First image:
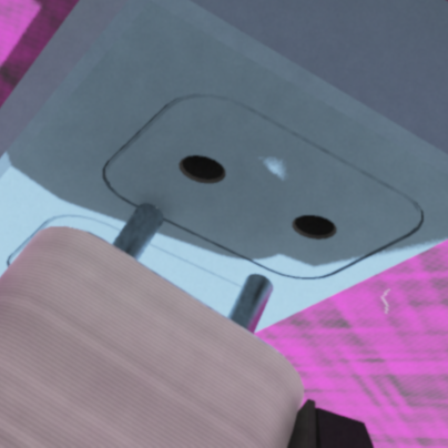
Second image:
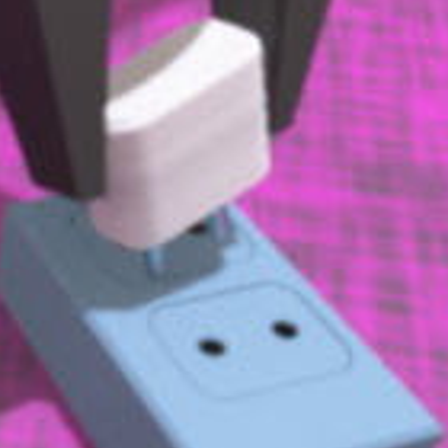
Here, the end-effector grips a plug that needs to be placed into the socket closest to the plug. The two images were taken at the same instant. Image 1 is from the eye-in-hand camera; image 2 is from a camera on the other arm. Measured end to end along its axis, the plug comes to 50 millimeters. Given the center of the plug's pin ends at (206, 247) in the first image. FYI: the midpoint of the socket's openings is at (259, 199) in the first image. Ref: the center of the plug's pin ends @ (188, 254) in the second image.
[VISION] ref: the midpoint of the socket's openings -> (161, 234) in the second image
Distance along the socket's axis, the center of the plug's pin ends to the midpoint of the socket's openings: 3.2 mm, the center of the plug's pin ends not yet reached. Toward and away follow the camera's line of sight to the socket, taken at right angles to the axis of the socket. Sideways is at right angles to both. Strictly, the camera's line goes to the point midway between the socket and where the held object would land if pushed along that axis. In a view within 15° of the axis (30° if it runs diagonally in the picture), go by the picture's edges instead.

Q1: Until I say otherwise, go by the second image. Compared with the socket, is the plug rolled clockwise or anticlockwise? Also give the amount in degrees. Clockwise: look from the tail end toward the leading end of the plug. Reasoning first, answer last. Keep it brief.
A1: Across its leading end, its midline runs from (149, 279) to (226, 230)
Matched to the socket, that would run from (144, 275) to (231, 233)
So it's rolled about 11° anticlockwise
Answer: 11° anticlockwise
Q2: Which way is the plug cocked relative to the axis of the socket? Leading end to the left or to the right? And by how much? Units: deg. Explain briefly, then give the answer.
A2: Leading end at (188, 254)
50 mm back along its center line: (161, 69)
If it were straight, that would be at (245, 63)
The difference has a component of 79.5 px to the left
At about 4.93 px/mm, that's 79.5 / 4.93 = 16.1 mm
Its tail end leans asin(16.1 / 50) = 19° that way, so its leading end points to the right
Answer: 19° right
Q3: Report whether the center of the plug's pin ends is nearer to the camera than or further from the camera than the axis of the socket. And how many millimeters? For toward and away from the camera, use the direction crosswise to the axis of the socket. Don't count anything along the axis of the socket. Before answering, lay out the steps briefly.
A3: The second image: leading end at (188, 254), socket at (161, 234)
The first image: leading end at (206, 247), socket at (259, 199)
Let g be the gap along the axis, d the offset away from the second image's camera, and s the offset to the right in the second image
s ≈ 7.5 mm
In the second image it looks -3.4 mm out along the axis: 0.81 g + 0.59 d - 0.01 s = -3.4
In the first image it looks -6.3 mm across the axis (right is positive): 0.92 d + 0.4 s = -6.3
Solving: g = 3.3 mm, d = -10.1 mm
Answer: 10.1 mm nearer
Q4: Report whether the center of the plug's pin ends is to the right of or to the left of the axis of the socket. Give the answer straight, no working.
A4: right
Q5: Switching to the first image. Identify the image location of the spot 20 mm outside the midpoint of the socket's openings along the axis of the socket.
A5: (232, 333)
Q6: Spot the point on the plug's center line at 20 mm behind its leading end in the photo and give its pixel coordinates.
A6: (148, 349)
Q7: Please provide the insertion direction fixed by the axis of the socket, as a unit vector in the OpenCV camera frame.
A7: [0.16, -0.77, 0.62]
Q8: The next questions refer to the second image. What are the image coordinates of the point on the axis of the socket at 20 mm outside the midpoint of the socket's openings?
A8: (180, 165)
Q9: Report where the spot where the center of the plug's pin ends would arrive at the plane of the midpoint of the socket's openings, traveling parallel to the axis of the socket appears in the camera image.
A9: (185, 265)
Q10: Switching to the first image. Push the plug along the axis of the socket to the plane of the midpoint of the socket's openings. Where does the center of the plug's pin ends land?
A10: (210, 229)
